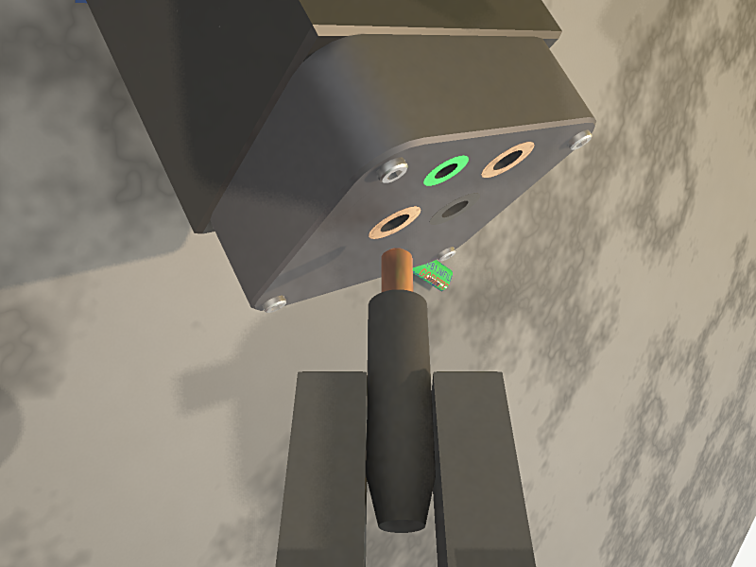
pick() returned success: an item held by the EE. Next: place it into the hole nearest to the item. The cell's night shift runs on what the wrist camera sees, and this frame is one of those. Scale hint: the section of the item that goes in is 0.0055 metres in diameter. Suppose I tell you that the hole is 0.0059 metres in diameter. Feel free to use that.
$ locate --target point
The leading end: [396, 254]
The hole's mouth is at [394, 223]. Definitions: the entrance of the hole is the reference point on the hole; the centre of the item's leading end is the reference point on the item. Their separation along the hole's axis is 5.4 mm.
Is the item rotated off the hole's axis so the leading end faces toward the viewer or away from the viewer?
away

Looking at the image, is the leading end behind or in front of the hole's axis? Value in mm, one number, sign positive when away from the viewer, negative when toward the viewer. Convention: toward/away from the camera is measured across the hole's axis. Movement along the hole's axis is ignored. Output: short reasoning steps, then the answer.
Leading end at [396, 254], hole at [394, 223]
Gap along the axis ≈ 5.4 mm
Pushed straight in, it lands at [382, 228]
Its miss has a component of 0.9 px toward the viewer
Scale that way ≈ 1.63 px/mm
Offset = 0.9 / 1.63 = 0.6 mm
Final answer: -0.6

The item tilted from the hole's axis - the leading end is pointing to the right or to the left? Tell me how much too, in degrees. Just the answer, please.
right, 21 degrees

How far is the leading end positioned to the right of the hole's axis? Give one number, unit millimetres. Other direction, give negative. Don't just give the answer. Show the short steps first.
Leading end at [396, 254], hole at [394, 223]
Gap along the axis ≈ 5.4 mm
Pushed straight in, it lands at [382, 228]
Its miss has a component of 13.4 px to the left
Scale that way ≈ 5.57 px/mm
Offset = 13.4 / 5.57 = 2.4 mm
Final answer: -2.4

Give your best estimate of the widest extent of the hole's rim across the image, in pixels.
33 px

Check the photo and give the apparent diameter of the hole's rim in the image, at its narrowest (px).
10 px

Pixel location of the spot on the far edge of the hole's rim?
[396, 227]

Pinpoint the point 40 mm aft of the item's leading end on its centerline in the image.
[400, 476]

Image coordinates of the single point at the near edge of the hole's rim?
[392, 218]

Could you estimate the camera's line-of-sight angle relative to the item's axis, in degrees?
52 degrees

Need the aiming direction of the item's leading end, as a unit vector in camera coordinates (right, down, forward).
[0.00, -0.81, 0.58]

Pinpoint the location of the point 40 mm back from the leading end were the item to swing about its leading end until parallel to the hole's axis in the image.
[509, 462]

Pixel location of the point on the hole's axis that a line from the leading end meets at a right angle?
[408, 248]

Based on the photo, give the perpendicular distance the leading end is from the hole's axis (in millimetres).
2.5 mm
